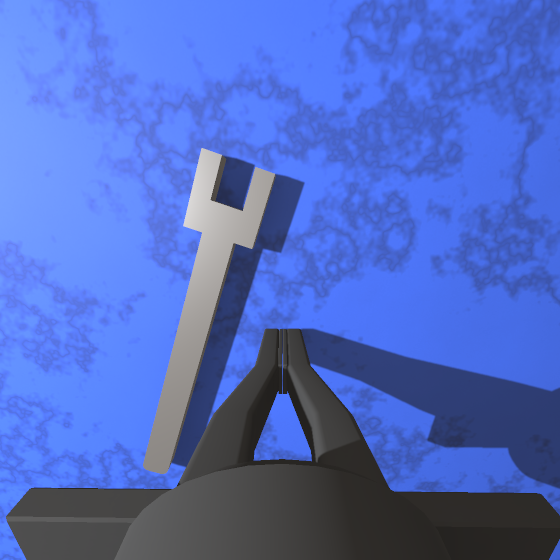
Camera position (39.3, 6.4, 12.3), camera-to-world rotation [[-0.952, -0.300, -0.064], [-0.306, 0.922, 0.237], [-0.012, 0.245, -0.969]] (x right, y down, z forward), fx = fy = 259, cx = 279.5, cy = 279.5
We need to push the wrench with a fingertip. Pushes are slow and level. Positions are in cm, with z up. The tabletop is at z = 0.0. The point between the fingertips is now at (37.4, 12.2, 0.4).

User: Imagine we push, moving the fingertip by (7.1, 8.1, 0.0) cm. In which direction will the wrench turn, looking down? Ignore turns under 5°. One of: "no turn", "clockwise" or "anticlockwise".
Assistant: clockwise

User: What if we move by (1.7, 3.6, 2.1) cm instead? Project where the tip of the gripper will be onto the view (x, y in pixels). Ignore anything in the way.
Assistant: (222, 422)

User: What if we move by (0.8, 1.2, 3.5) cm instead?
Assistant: (252, 406)
